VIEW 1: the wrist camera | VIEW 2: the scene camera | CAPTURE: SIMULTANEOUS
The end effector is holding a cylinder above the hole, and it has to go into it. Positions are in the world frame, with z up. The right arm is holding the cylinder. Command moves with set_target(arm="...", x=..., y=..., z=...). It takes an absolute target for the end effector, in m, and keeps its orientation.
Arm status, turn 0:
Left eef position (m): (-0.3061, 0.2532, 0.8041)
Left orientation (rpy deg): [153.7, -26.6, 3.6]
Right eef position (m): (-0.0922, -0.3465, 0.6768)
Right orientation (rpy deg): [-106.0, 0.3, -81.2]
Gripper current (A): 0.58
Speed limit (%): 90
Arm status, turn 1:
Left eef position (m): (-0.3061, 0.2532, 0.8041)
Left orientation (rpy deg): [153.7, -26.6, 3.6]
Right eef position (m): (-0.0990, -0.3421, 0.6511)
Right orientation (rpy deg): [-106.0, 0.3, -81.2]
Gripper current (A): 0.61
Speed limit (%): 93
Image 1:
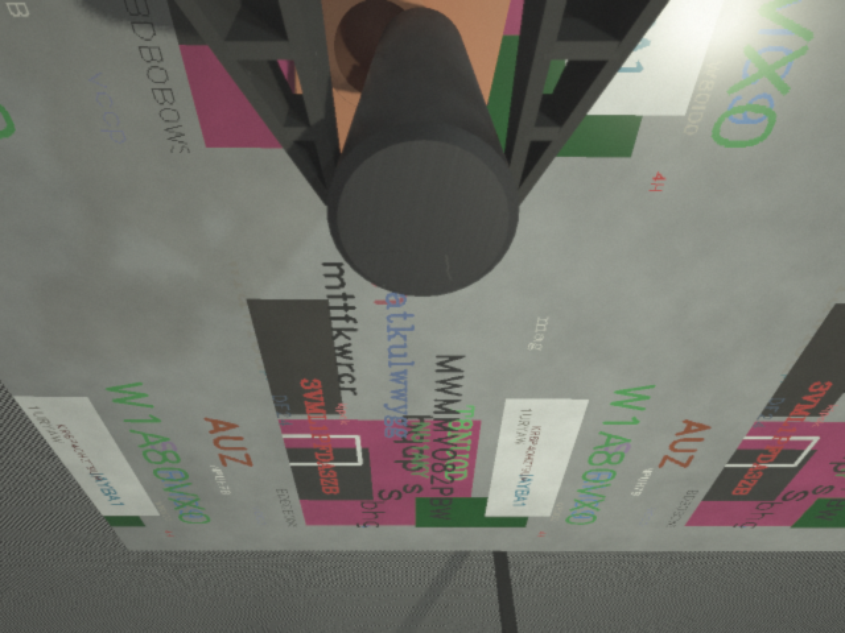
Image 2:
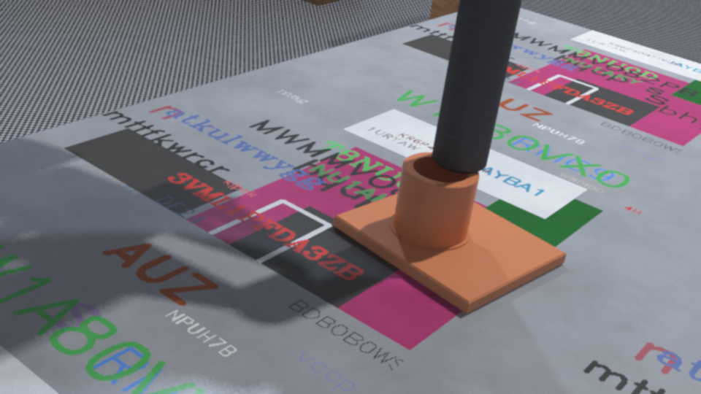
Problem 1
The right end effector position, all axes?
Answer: (-0.0990, -0.3421, 0.6511)
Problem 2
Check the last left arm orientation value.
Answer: [153.7, -26.6, 3.6]
